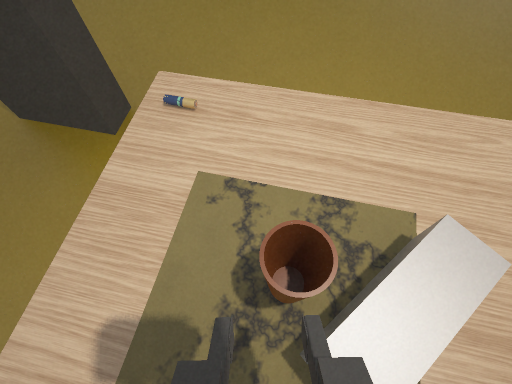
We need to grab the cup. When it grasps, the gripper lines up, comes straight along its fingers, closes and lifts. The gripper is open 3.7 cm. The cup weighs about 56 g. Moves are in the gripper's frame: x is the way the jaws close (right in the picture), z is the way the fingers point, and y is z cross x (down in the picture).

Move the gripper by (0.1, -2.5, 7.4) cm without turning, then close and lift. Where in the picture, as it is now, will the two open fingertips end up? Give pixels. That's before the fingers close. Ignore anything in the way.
(240, 228) and (288, 227)

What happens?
The fingers miss it, and close on air.

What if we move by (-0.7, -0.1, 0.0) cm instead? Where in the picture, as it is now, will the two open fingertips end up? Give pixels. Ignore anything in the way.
(220, 326) and (288, 325)

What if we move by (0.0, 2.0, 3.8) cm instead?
(239, 310) and (292, 308)

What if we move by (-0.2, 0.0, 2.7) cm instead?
(233, 296) and (291, 294)

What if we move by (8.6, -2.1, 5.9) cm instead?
(358, 239) and (410, 238)

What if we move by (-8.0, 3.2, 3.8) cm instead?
(127, 326) and (179, 325)

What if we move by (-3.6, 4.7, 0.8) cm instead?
(180, 382) and (239, 380)

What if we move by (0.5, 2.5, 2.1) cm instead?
(245, 335) and (303, 333)
